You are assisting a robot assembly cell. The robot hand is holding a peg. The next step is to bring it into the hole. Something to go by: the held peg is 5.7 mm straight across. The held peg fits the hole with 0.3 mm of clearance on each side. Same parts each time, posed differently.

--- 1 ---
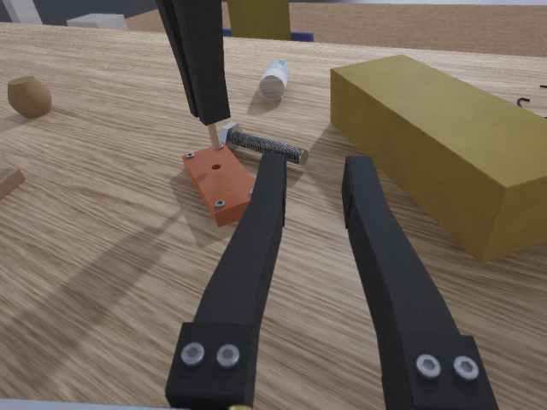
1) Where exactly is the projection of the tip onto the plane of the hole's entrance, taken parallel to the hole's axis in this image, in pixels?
(219, 162)

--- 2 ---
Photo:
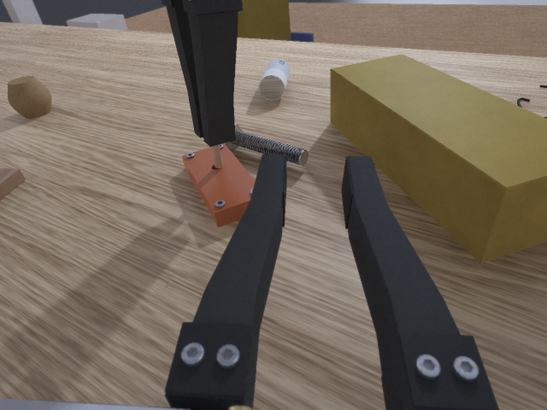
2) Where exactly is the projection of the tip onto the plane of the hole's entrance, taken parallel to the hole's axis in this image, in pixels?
(219, 167)

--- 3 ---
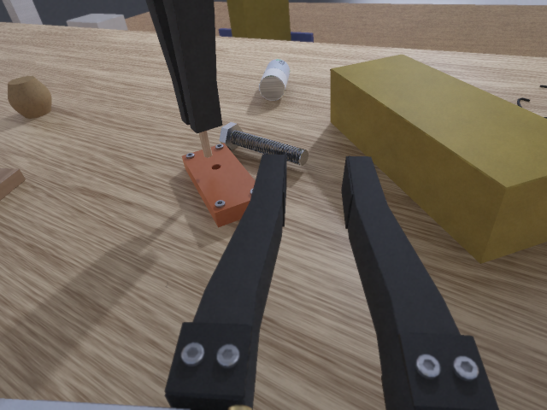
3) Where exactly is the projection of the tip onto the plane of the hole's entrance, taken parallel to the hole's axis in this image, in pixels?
(211, 168)
